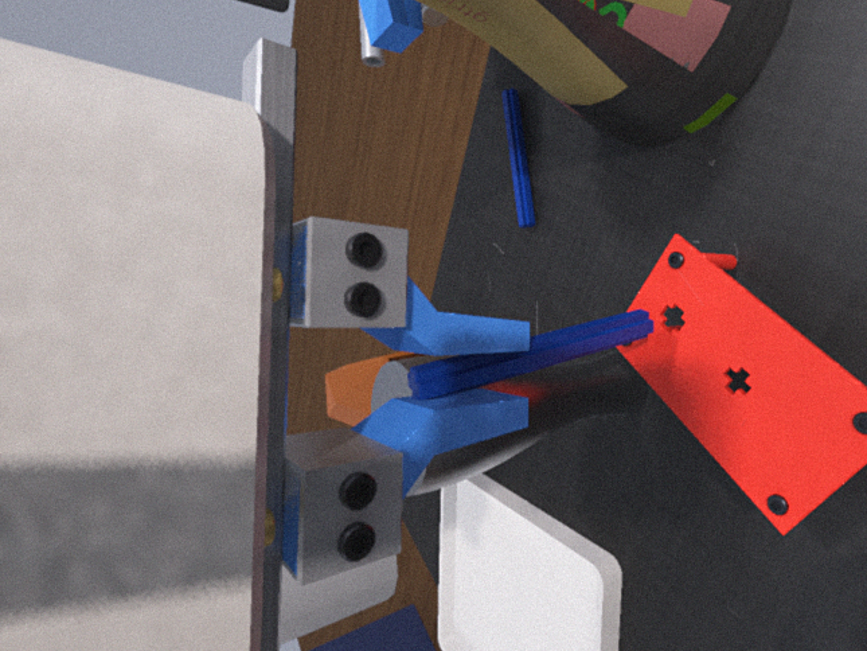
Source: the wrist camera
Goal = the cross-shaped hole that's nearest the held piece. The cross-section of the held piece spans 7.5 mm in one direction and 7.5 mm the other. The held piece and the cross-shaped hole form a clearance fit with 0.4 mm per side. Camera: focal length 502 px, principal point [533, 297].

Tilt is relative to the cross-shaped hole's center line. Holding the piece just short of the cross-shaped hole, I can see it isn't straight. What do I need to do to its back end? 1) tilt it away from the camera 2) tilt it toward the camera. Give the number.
2
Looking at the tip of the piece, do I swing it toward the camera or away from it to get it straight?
Away
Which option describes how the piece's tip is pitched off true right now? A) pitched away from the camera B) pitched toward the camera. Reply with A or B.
B
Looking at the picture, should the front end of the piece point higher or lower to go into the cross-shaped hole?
lower
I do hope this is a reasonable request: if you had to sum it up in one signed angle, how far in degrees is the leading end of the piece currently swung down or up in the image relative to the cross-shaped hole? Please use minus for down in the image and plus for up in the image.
+8°
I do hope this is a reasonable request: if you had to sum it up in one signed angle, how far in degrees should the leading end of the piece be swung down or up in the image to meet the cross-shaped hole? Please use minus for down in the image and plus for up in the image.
-8°
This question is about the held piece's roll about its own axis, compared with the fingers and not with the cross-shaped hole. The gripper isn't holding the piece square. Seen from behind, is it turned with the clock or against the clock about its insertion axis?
It's turned with the clock.
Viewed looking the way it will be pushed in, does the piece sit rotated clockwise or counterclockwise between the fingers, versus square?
clockwise
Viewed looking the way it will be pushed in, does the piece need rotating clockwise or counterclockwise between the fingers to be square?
counterclockwise
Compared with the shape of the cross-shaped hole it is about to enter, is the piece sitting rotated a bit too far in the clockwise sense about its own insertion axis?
No
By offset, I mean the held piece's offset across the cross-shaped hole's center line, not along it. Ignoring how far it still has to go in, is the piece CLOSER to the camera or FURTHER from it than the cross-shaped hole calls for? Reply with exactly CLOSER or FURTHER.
FURTHER
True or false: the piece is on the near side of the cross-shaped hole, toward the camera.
False
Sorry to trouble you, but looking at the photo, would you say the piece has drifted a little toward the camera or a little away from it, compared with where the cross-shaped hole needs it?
away
